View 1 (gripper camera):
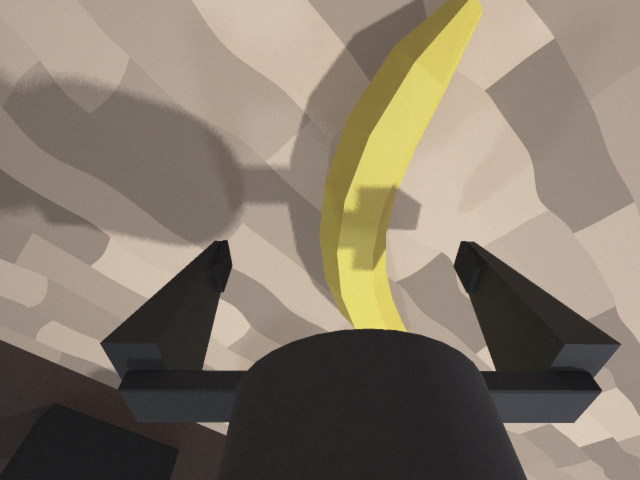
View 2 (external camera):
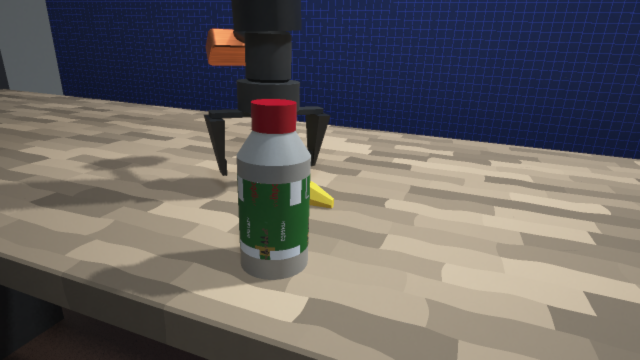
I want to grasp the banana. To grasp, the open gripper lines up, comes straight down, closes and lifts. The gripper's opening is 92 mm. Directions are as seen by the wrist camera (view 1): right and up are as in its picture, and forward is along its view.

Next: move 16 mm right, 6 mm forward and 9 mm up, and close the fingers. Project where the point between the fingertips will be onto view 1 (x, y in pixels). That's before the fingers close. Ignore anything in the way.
[381, 230]

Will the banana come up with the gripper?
Yes.

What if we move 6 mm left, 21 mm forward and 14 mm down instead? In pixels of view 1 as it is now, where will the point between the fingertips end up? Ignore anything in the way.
[327, 281]

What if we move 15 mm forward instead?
[341, 251]

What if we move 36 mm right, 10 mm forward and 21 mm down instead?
[423, 299]

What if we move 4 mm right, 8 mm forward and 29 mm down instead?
[350, 318]
